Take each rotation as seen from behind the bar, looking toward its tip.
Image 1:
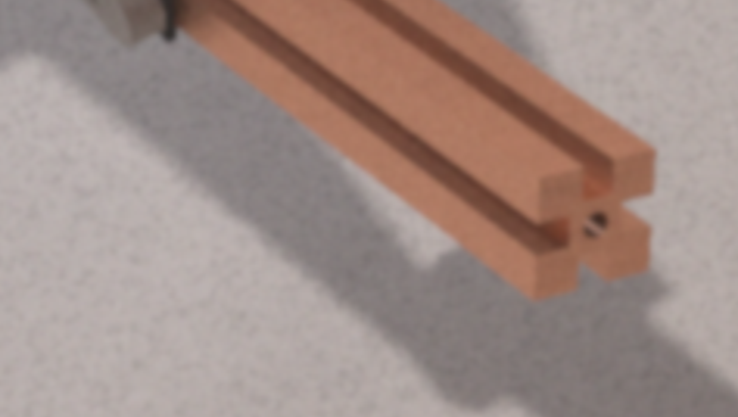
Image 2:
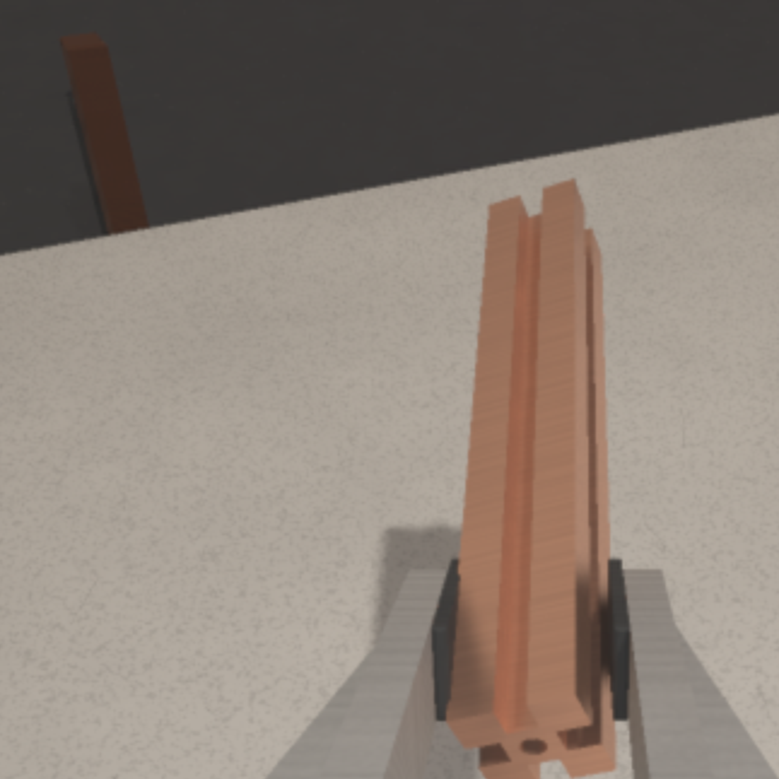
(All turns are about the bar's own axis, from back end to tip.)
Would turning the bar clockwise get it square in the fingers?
Yes
